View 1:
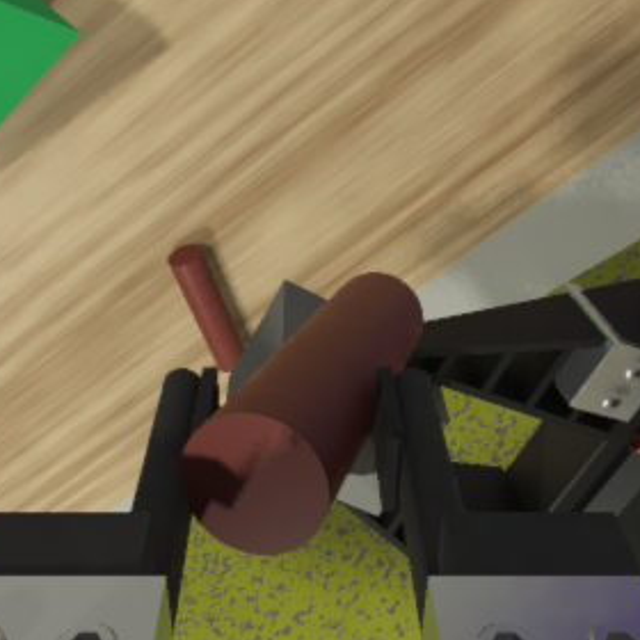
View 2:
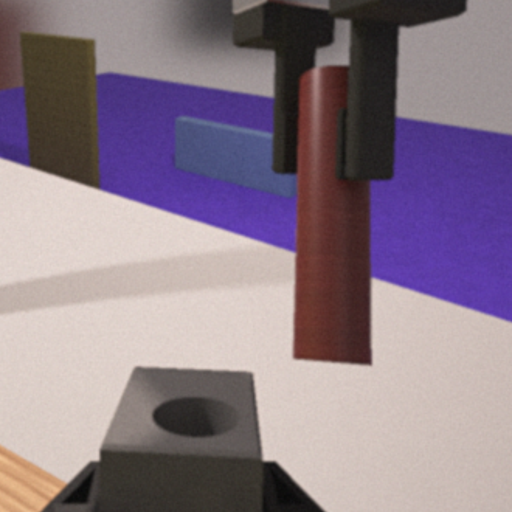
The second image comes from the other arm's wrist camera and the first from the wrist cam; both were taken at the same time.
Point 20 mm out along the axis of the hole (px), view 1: [370, 508]
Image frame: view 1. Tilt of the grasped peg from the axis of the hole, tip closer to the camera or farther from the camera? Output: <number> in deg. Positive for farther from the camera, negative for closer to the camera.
14
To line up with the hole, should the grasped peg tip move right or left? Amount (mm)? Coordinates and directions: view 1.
Left, 5.5 mm
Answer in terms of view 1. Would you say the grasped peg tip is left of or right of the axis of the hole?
Right
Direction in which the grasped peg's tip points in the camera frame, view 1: [0.28, -0.34, 0.90]
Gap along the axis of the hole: 6.3 mm
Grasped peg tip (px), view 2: [331, 362]
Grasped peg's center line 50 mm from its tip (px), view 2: [333, 139]
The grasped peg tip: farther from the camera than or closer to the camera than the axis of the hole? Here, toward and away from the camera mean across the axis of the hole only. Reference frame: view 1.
Closer
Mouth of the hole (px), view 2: [196, 415]
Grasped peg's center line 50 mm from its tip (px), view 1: [294, 429]
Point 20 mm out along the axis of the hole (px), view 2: [197, 312]
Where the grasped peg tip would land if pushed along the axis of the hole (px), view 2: [330, 391]
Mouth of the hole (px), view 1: [363, 442]
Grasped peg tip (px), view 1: [376, 318]
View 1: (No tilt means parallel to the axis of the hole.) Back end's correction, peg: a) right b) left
a
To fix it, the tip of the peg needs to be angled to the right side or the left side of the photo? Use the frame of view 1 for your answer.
It needs to be angled to the left side.
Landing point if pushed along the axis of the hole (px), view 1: [373, 301]
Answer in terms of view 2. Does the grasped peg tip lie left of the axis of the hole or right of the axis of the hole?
Right
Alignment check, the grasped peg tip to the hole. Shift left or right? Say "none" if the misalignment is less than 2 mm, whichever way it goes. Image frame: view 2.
Left
